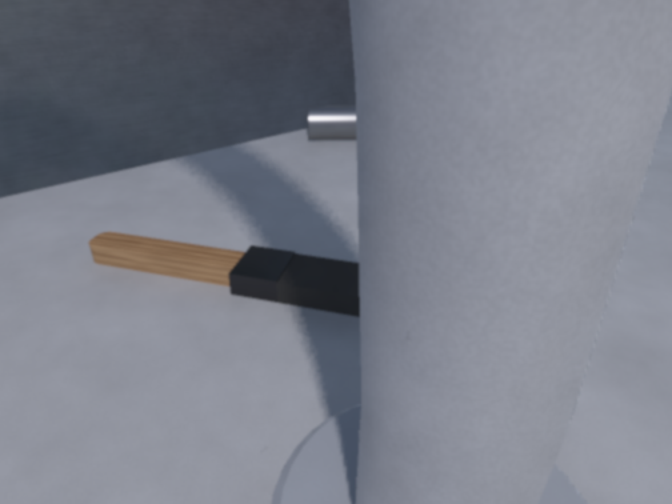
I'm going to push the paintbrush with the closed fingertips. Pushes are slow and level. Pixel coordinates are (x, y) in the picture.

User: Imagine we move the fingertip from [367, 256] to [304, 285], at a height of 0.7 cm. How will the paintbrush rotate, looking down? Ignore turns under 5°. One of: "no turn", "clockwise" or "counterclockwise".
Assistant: clockwise
